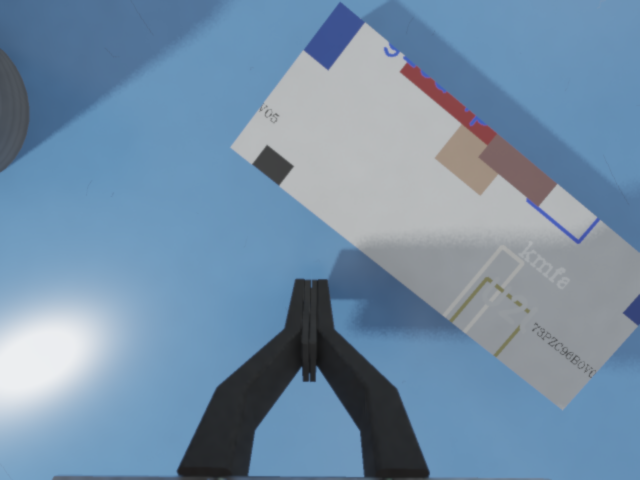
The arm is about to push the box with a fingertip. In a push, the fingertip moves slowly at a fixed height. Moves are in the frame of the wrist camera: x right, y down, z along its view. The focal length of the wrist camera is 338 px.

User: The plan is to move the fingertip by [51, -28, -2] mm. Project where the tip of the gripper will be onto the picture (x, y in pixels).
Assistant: [434, 232]

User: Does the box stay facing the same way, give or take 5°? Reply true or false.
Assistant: true
